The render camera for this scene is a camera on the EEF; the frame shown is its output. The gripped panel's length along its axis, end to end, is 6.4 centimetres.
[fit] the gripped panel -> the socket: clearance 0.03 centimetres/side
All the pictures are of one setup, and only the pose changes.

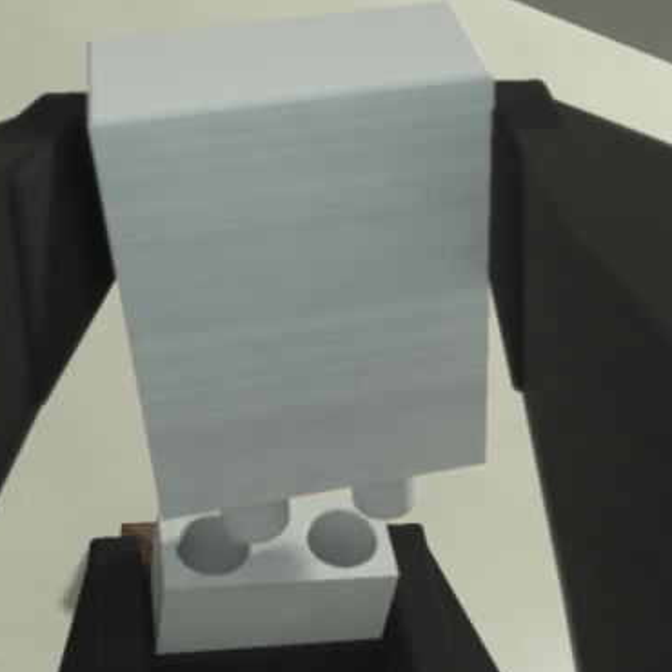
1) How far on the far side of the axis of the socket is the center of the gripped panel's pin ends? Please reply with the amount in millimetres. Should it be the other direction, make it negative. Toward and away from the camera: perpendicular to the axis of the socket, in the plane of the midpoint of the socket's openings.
+2.2
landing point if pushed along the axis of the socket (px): (315, 534)

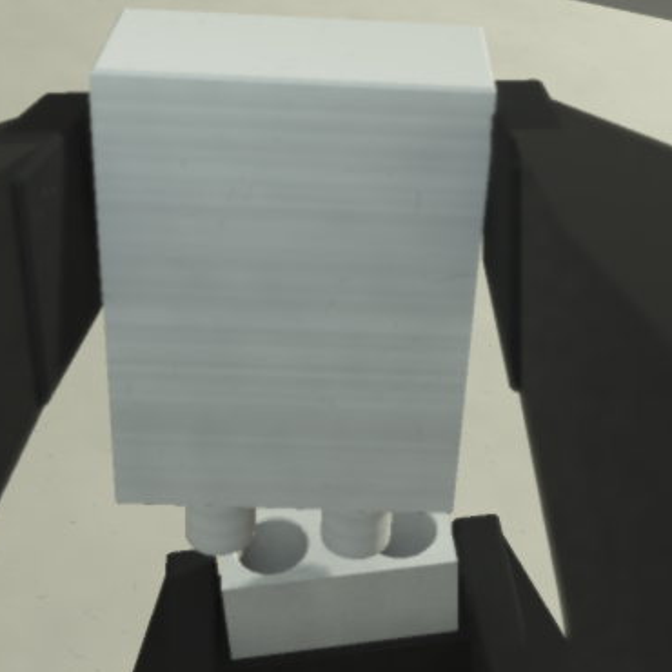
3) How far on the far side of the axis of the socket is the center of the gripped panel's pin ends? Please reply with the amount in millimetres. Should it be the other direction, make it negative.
-3.4
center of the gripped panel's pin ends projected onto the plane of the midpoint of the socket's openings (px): (290, 563)

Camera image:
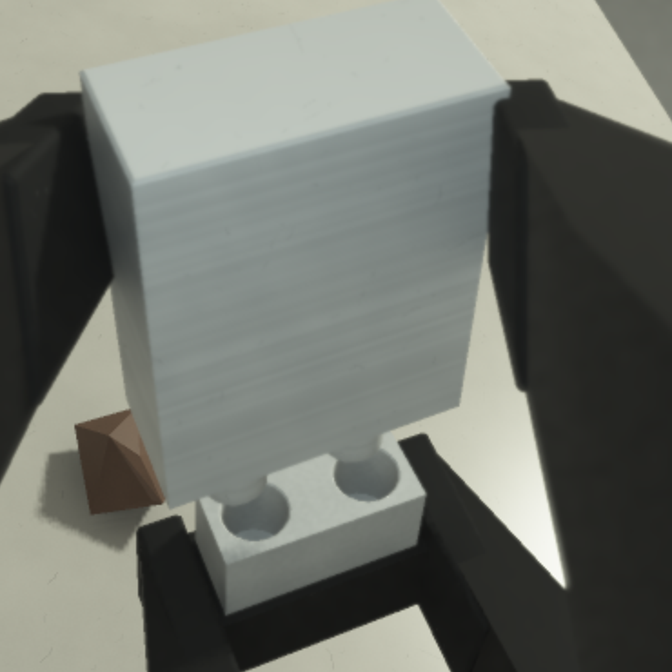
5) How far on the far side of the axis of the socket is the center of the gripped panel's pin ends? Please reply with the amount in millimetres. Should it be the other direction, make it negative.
-1.4
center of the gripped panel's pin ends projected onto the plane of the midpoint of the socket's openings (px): (290, 498)

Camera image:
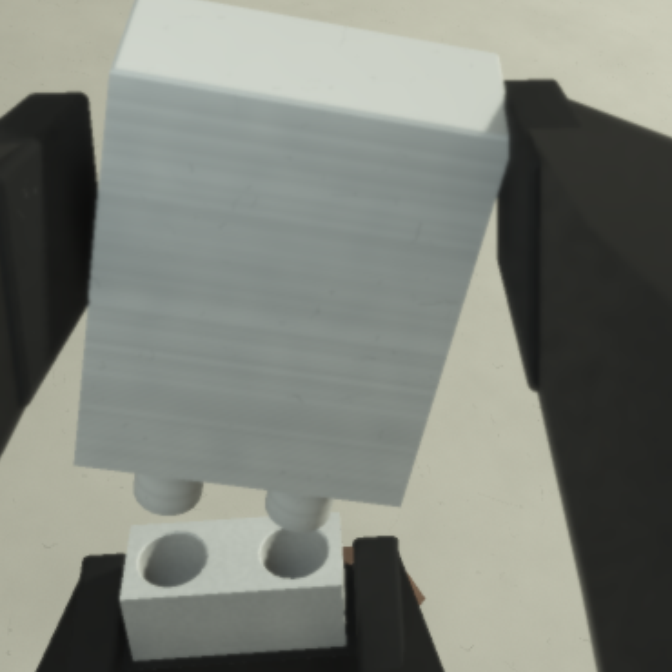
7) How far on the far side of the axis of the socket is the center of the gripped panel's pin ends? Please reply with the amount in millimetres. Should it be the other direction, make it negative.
-4.7
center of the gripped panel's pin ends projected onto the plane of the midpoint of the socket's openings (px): (243, 580)

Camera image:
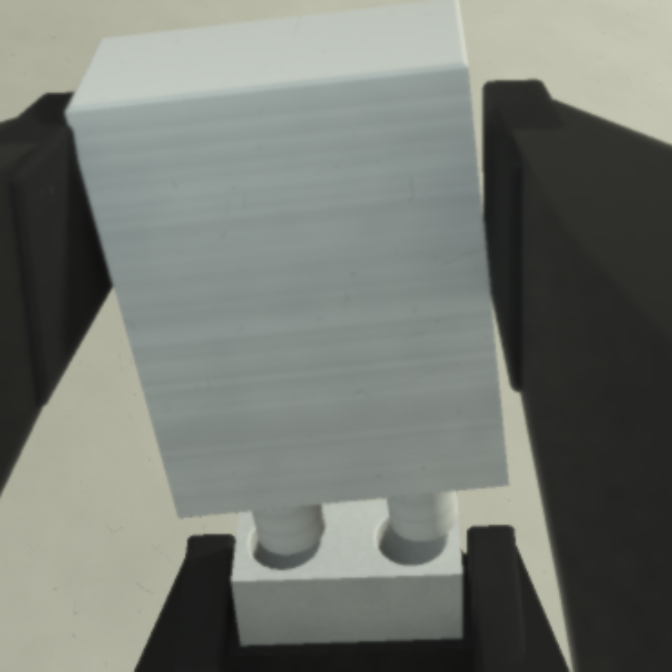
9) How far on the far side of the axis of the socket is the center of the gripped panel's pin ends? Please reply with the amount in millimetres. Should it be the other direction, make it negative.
-4.8
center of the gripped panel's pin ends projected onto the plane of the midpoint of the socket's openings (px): (360, 566)

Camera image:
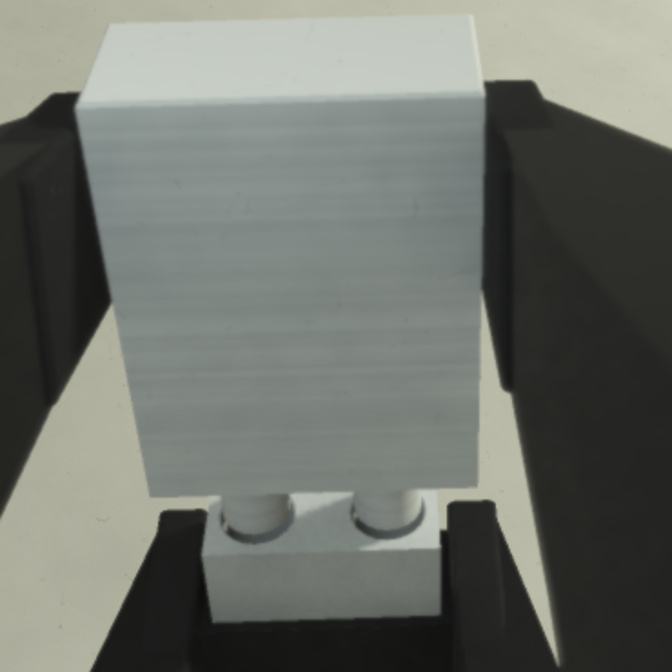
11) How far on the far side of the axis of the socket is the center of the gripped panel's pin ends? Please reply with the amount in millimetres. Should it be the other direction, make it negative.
0.0
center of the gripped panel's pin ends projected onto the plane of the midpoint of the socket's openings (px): (322, 512)
